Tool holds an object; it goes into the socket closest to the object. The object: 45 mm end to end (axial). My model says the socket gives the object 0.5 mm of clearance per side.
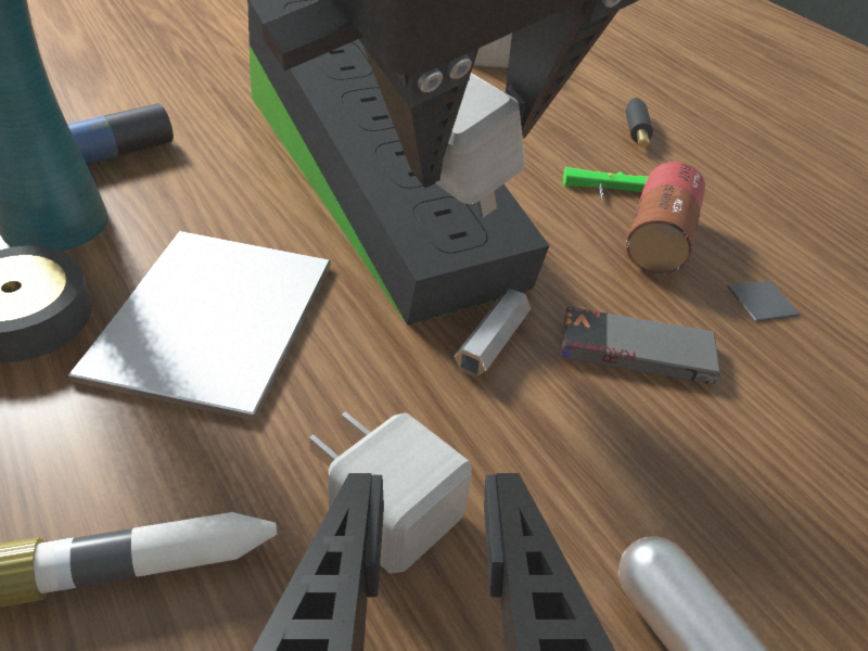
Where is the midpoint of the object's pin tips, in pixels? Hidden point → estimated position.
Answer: (476, 203)
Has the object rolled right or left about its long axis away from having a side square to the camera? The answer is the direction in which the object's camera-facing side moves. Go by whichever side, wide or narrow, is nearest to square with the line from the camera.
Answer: right
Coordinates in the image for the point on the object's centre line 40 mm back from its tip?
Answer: (459, 112)
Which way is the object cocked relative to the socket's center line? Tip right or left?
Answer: right
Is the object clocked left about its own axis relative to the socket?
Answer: no
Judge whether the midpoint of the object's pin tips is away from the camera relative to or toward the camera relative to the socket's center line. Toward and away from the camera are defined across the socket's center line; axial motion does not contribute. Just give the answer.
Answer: toward
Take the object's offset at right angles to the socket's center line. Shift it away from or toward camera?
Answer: Away
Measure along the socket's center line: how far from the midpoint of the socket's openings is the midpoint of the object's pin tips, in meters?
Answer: 0.0167 m
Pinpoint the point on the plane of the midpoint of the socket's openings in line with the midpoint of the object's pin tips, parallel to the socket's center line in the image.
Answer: (468, 237)
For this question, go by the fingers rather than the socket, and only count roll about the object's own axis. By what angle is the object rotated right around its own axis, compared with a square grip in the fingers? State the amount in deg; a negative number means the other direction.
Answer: 6
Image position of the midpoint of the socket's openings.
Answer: (450, 223)
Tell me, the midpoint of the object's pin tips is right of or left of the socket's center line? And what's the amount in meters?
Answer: right, 0.0076 m
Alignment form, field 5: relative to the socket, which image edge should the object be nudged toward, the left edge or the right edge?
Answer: Left edge
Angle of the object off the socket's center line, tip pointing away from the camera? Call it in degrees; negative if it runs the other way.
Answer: 5
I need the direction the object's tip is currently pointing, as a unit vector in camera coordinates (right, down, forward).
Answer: [0.18, 0.60, 0.78]
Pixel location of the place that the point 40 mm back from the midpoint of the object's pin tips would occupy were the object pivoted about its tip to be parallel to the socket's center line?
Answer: (501, 109)
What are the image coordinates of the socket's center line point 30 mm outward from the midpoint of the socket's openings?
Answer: (465, 161)
